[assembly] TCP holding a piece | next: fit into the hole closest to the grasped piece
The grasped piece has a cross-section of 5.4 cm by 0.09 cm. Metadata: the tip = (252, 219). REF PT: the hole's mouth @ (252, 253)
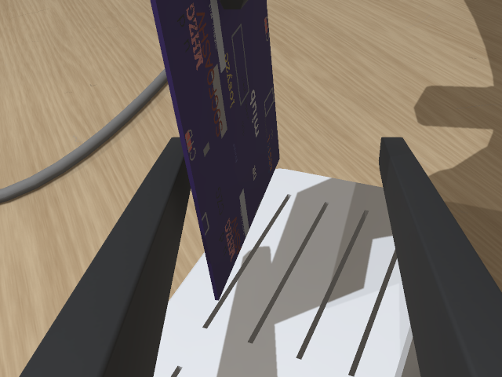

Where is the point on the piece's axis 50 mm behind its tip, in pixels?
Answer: (228, 45)
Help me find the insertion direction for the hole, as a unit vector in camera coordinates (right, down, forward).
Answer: [0.10, 0.80, 0.60]
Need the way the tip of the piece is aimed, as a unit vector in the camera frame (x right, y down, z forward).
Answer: [0.06, 0.79, 0.61]
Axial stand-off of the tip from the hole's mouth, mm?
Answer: 16.3 mm
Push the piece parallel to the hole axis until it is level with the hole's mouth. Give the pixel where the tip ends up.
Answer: (259, 262)
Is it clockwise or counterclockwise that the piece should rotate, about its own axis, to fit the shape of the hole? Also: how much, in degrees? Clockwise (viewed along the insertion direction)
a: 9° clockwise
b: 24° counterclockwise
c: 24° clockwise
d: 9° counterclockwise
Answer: a
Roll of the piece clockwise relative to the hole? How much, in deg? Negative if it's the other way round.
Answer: -9
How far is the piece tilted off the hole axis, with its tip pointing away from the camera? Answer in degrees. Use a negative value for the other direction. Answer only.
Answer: 1
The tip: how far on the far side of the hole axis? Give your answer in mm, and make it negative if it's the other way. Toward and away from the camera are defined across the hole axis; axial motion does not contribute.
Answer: -4.2
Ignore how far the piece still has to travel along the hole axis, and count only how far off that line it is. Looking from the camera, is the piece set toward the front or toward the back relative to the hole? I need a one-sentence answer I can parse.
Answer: It is set toward the front.
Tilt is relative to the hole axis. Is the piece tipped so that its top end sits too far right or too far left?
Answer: right
